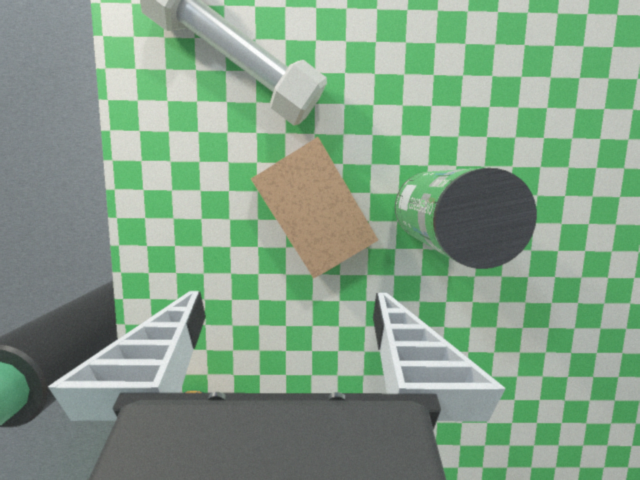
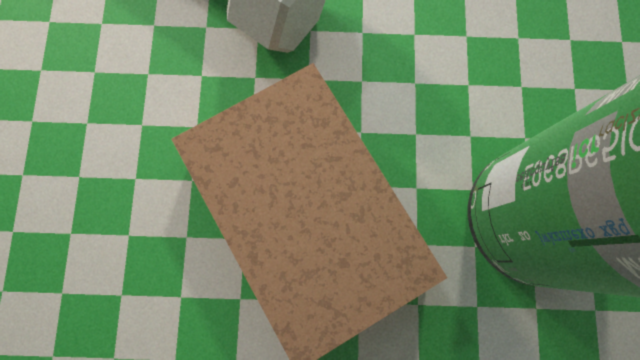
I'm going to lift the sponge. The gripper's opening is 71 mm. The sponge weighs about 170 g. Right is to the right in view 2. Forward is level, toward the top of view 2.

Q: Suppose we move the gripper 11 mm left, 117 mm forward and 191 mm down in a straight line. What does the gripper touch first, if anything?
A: Nothing
